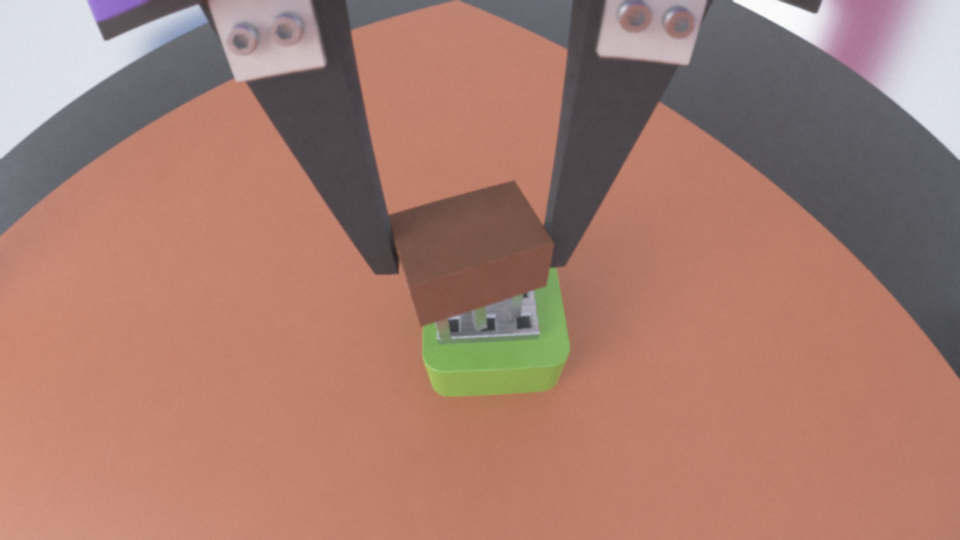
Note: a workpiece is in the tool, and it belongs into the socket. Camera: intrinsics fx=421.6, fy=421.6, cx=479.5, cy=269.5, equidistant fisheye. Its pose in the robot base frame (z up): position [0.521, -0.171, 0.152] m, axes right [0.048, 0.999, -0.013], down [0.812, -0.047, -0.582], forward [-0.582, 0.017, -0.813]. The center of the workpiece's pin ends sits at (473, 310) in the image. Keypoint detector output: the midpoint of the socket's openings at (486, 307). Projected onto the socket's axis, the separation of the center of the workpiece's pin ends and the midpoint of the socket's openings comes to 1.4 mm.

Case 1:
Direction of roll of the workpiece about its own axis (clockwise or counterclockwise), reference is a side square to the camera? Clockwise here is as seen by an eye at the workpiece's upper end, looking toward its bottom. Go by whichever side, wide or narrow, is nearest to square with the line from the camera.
Counterclockwise
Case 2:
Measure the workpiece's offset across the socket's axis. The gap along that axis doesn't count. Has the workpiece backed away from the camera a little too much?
No
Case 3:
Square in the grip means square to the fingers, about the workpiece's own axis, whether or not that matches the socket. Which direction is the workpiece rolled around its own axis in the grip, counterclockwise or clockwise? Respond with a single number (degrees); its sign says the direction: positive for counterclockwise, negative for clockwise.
17
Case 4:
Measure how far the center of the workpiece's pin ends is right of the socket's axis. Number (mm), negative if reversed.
-4.4
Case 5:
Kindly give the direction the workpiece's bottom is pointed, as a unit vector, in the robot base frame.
[0.01, 0.02, -1.00]
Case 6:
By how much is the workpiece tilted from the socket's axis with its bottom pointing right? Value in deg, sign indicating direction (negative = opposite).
1
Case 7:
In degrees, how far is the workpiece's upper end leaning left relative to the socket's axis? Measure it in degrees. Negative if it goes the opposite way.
1
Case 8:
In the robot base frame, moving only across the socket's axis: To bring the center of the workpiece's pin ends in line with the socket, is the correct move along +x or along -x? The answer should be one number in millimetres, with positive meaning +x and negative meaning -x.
-1.6
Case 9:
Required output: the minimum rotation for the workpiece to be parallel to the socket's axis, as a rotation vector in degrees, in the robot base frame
[-1, 1, 0]
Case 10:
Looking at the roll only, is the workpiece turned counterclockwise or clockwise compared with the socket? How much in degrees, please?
17 deg counterclockwise
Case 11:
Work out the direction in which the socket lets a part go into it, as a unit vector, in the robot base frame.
[0.00, 0.00, -1.00]
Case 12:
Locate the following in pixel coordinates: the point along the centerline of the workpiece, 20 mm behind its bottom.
(470, 275)
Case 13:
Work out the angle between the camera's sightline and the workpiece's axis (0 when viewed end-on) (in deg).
31
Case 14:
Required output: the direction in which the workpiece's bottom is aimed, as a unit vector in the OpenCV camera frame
[0.03, 0.59, 0.81]
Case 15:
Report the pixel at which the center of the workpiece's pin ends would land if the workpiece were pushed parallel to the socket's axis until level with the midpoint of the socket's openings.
(473, 312)
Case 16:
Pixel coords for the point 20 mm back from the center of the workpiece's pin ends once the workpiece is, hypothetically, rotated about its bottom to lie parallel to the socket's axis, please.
(471, 275)
